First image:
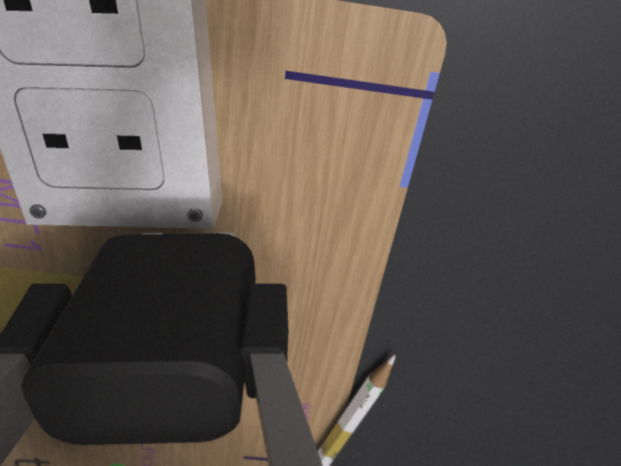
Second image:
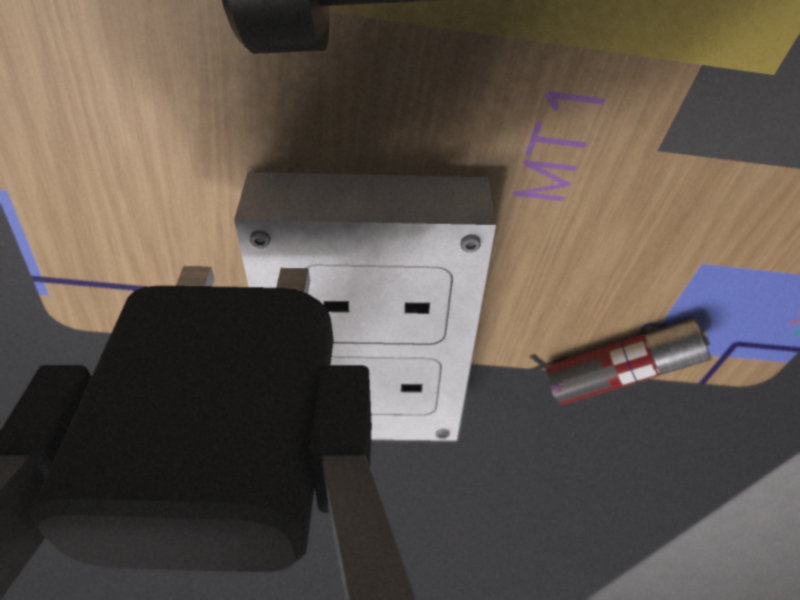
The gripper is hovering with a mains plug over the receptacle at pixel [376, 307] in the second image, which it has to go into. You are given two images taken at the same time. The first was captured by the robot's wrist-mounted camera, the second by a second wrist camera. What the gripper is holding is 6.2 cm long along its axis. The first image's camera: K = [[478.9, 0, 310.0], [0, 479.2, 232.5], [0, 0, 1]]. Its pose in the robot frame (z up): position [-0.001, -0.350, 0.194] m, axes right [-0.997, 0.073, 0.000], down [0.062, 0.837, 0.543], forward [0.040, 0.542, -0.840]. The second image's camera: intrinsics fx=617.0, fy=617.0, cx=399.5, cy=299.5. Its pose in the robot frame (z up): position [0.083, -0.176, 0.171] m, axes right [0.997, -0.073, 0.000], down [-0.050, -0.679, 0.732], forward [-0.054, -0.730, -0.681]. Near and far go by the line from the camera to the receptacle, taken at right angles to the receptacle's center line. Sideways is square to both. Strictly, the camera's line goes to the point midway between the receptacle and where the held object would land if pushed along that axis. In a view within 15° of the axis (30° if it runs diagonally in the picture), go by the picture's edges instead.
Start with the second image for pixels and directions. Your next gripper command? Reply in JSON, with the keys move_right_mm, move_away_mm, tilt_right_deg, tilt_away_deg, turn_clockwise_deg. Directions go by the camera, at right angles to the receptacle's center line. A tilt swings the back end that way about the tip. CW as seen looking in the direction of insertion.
{"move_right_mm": 32.6, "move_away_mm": 20.4, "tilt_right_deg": 2, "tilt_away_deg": 0, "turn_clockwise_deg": 1}

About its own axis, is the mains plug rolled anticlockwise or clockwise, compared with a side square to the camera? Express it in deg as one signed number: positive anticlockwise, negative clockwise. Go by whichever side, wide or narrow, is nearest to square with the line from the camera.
21
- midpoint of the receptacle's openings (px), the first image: (92, 141)
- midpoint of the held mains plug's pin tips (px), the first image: (190, 237)
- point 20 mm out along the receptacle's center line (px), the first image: (63, 170)
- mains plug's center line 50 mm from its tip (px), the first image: (148, 363)
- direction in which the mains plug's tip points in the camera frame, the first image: [-0.03, -0.55, 0.84]
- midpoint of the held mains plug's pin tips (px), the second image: (247, 271)
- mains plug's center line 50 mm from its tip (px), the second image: (191, 474)
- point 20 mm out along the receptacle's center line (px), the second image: (374, 366)
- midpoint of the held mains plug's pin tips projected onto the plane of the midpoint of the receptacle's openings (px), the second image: (256, 235)
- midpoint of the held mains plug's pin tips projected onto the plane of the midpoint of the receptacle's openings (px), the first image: (198, 216)
